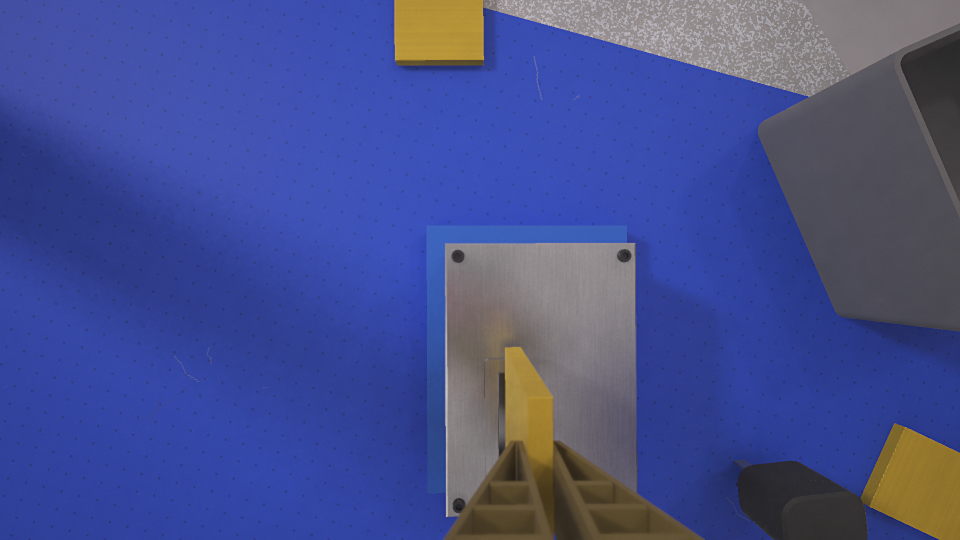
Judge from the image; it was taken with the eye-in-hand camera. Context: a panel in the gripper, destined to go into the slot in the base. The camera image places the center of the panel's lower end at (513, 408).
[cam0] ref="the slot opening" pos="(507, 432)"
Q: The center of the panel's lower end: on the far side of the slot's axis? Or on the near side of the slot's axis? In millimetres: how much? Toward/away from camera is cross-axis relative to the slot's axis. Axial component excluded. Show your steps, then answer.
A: Leading end at (513, 408), slot at (507, 432)
Gap along the axis ≈ 7.1 mm
Pushed straight in, it lands at (511, 402)
Its miss has a component of 28.5 px to the near side
Scale that way ≈ 2.4 px/mm
Offset = 28.5 / 2.4 = 11.9 mm
So: 11.9 mm to the near side

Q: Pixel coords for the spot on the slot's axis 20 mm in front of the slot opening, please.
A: (512, 454)

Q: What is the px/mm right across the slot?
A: 2.4

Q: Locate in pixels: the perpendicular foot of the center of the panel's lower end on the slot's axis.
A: (509, 439)
